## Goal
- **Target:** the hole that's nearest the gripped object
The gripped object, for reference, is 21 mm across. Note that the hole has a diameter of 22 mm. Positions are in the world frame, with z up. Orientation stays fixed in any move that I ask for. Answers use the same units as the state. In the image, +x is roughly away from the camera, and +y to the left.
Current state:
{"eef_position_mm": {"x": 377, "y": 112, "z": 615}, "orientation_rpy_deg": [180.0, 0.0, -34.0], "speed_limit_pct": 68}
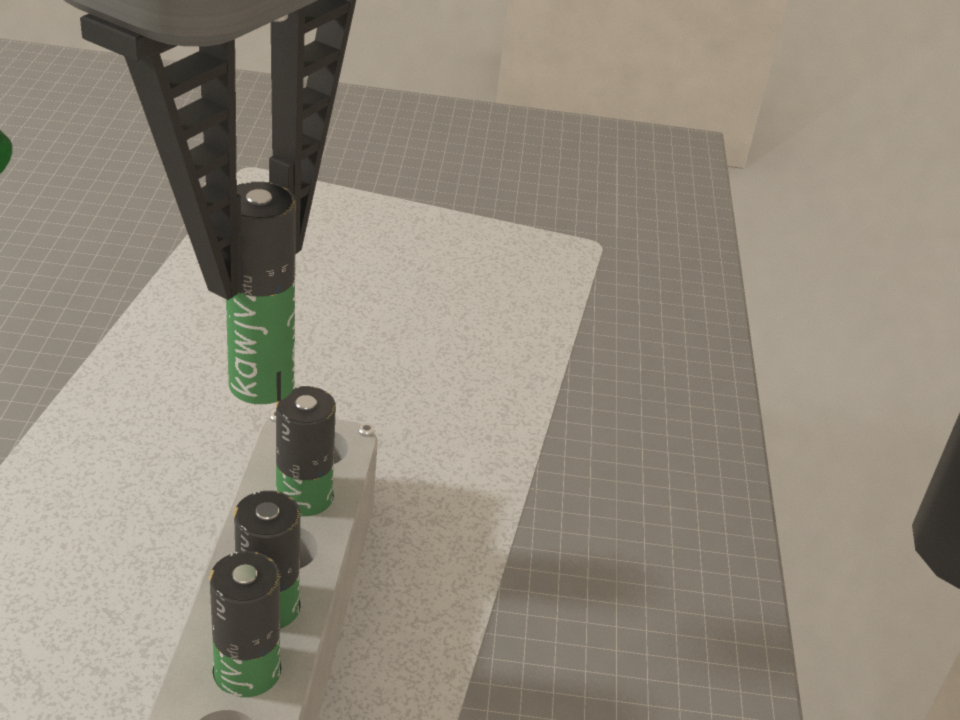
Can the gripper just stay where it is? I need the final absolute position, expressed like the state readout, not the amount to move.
{"x": 377, "y": 112, "z": 615}
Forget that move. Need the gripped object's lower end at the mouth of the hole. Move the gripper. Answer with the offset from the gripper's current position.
{"x": -3, "y": -9, "z": -73}
